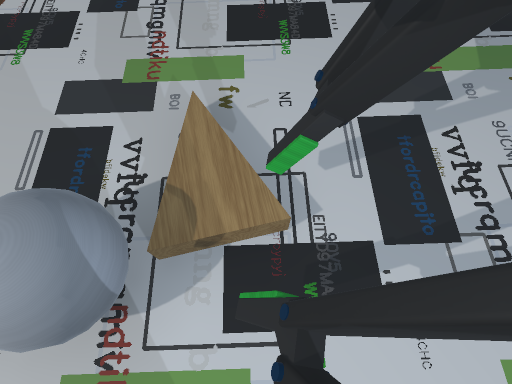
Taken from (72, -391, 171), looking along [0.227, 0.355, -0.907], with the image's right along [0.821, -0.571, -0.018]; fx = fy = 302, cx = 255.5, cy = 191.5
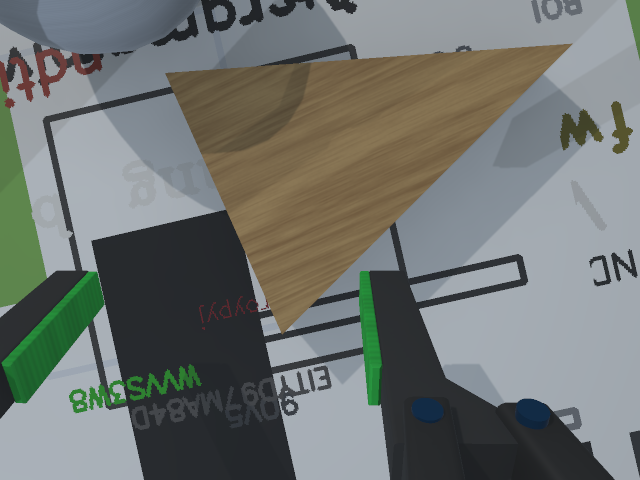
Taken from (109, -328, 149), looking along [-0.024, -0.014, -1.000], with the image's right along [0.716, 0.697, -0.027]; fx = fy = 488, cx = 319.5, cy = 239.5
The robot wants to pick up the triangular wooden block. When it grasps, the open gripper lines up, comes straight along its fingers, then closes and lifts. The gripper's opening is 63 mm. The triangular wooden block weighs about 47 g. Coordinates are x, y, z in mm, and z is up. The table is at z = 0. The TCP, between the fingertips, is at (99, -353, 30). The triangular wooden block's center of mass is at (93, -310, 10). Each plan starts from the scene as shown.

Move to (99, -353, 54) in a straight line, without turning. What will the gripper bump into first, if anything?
Nothing

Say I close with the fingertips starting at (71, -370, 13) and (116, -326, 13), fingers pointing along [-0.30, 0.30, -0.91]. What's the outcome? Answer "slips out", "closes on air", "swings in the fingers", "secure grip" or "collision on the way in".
collision on the way in

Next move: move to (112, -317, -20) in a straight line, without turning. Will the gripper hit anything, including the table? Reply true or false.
true
